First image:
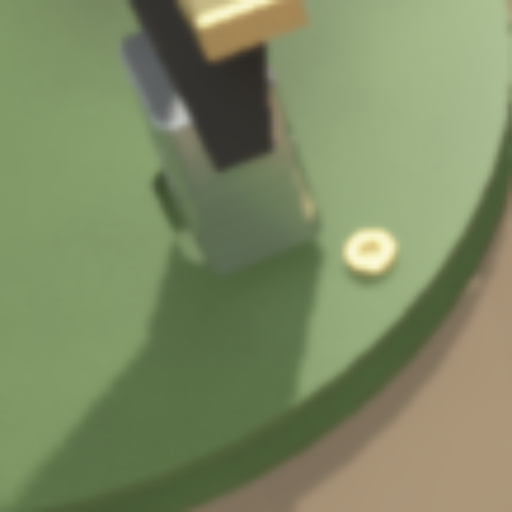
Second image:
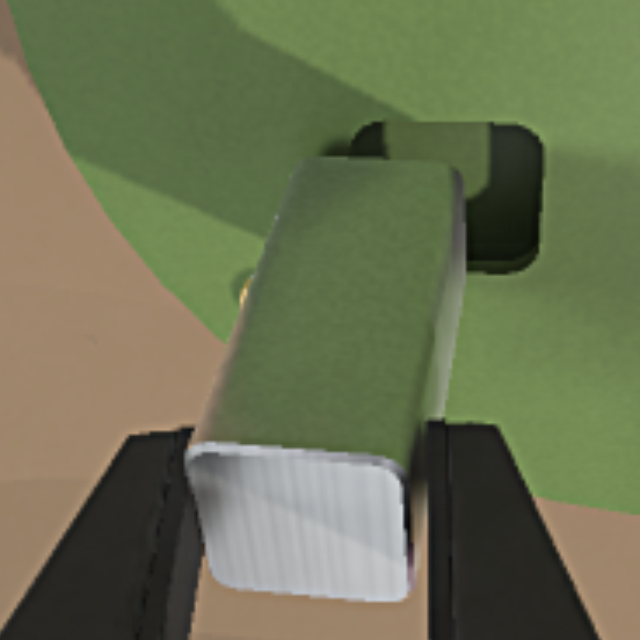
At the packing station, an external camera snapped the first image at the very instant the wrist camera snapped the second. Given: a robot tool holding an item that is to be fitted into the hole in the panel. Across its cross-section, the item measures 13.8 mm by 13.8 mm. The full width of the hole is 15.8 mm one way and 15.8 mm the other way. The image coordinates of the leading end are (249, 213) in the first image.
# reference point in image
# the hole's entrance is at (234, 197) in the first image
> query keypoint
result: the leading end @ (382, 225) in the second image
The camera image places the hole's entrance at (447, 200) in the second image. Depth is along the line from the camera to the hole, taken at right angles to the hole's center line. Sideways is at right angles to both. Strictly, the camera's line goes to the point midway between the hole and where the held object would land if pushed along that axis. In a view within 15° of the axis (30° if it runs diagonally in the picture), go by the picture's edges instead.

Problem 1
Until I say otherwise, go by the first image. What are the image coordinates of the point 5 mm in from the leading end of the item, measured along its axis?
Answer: (241, 189)

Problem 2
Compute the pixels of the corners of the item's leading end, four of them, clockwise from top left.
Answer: (174, 192), (281, 149), (324, 233), (216, 277)

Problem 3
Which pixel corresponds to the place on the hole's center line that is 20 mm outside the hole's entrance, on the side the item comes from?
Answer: (197, 91)

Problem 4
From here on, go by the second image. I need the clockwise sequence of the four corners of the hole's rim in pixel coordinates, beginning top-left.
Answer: (348, 119), (546, 123), (538, 275), (357, 270)

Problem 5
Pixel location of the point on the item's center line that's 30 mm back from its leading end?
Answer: (305, 514)

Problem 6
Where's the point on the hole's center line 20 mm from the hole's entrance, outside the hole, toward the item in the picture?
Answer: (435, 372)

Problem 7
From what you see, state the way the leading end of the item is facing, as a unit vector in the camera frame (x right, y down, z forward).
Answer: [0.13, -0.58, 0.80]

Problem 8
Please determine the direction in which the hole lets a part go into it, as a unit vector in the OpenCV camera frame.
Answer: [0.05, -0.60, 0.80]

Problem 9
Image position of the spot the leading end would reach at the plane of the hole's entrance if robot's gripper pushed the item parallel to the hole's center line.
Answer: (384, 204)

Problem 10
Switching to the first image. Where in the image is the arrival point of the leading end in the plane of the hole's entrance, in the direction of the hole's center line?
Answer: (254, 227)

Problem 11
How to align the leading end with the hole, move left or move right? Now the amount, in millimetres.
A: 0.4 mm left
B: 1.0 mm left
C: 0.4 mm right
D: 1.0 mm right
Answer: B

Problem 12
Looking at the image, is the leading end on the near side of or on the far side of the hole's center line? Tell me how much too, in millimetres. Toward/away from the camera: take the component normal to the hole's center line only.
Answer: Near side, 5.2 mm

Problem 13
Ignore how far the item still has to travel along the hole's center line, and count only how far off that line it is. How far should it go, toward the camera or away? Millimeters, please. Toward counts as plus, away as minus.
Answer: -5.2 mm

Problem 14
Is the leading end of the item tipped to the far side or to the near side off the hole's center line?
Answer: Far side

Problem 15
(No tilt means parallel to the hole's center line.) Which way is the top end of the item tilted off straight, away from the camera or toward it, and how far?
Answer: Toward the camera, 5 degrees

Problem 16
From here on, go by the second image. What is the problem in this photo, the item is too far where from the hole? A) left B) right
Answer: A

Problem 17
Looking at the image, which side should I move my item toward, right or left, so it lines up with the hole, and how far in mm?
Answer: Right, 5.2 mm
